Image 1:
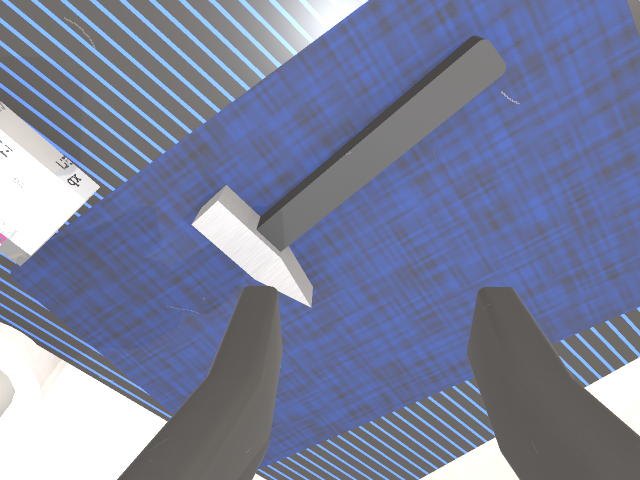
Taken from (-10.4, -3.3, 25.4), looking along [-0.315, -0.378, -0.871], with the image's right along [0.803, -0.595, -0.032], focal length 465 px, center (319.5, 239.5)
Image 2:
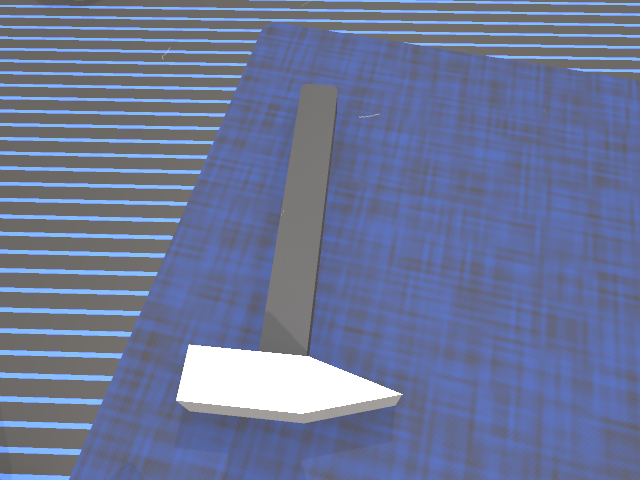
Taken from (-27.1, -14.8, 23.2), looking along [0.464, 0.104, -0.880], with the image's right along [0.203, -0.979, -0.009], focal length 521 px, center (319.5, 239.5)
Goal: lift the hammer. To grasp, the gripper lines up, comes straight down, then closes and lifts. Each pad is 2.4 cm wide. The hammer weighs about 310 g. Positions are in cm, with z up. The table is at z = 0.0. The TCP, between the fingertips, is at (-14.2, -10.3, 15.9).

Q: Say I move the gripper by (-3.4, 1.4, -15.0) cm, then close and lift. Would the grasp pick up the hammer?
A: No
